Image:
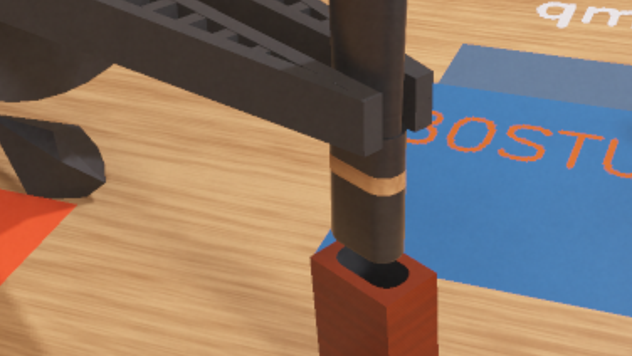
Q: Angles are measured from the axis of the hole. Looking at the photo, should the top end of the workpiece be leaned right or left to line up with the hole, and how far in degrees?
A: Left, 3°

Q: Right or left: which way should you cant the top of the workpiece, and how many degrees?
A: Left, 3 degrees

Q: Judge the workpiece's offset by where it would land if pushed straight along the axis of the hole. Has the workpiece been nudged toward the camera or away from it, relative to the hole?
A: Toward it

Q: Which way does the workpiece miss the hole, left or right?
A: left

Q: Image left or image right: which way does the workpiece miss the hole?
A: Image left

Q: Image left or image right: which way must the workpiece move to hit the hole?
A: Image right

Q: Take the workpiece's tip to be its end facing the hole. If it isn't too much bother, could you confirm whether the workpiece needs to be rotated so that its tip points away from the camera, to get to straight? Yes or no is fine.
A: Yes

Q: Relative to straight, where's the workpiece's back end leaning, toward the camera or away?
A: It's leaning away from the camera.

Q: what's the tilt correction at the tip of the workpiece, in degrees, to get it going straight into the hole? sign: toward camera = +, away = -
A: -3°
